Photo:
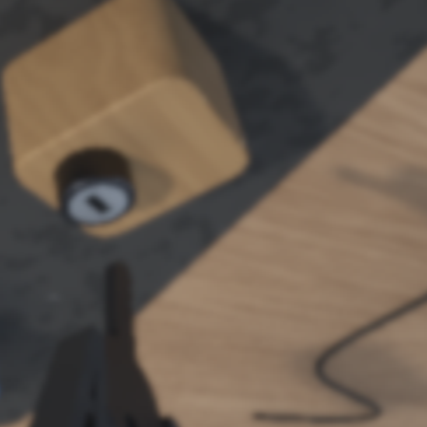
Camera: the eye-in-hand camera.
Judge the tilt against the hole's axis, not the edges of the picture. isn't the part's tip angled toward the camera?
no

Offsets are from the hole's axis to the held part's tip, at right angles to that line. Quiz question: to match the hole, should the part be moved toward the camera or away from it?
Away from it

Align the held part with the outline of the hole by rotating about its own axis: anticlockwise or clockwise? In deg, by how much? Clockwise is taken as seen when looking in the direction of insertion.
Hard to tell from this view: probably between 5.0 deg clockwise and 38.0 deg anticlockwise. A closer look or another angle would help.
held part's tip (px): (120, 266)
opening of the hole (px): (98, 204)
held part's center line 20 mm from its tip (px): (121, 337)
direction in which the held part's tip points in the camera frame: [-0.02, -0.64, 0.77]
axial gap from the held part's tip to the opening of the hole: 25.1 mm
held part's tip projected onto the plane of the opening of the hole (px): (100, 167)
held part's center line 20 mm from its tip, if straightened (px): (138, 358)
